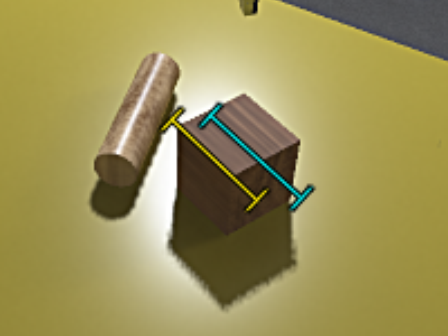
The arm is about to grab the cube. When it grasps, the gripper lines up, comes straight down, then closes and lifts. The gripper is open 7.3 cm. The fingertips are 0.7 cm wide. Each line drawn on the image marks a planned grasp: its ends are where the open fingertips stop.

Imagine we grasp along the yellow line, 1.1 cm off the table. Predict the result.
A finger hits the cube on the way in.
